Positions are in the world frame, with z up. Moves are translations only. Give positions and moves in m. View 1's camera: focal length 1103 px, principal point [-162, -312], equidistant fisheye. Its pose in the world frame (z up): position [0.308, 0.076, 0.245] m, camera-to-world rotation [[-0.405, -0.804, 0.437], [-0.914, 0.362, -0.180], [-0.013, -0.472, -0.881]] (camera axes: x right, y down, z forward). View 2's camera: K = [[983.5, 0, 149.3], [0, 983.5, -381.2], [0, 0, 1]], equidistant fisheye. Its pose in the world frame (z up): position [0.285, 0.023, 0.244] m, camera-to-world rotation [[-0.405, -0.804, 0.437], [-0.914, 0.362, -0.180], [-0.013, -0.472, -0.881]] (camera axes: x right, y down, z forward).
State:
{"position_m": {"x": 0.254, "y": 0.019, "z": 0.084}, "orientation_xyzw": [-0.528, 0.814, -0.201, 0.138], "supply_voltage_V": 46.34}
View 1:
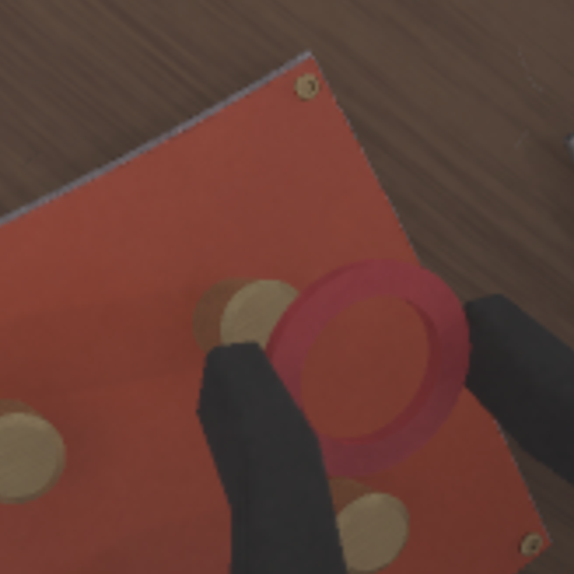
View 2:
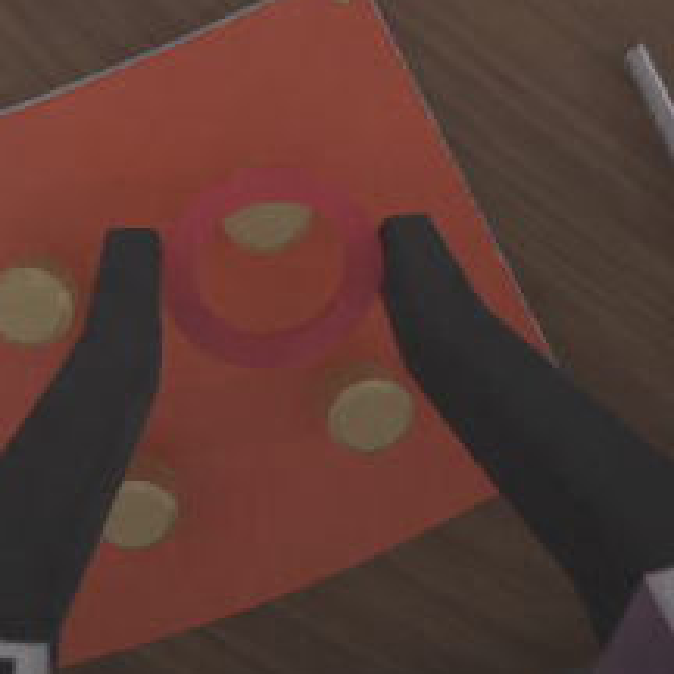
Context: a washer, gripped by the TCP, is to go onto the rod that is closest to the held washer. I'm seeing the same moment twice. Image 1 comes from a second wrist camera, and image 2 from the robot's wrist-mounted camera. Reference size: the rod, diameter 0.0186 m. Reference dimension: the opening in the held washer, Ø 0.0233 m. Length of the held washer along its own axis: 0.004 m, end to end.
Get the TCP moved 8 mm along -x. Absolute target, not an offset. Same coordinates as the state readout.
{"x": 0.246, "y": 0.019, "z": 0.084}
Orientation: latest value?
[-0.528, 0.814, -0.201, 0.138]
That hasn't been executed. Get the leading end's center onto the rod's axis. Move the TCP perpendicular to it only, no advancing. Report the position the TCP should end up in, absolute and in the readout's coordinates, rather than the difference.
{"x": 0.254, "y": 0.013, "z": 0.084}
